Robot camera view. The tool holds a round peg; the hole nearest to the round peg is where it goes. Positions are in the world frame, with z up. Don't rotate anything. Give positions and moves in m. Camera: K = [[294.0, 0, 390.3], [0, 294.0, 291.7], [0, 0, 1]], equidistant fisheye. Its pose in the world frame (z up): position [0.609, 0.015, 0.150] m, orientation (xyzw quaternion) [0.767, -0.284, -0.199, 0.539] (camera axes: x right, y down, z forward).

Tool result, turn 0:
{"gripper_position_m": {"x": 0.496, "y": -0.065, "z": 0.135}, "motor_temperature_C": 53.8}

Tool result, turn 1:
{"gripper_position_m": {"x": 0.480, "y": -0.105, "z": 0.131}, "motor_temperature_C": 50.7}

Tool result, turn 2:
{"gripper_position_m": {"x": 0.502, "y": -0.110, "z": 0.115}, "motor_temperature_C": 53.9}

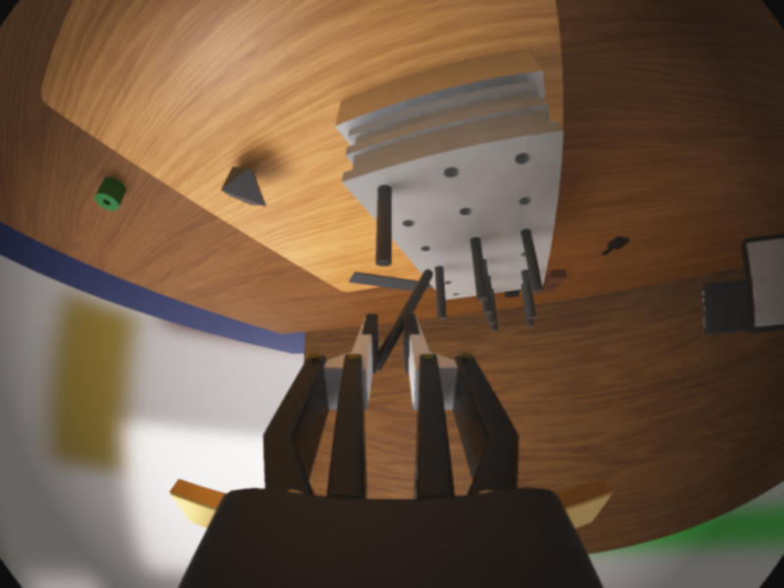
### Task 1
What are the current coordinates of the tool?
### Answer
{"x": 0.502, "y": -0.110, "z": 0.115}
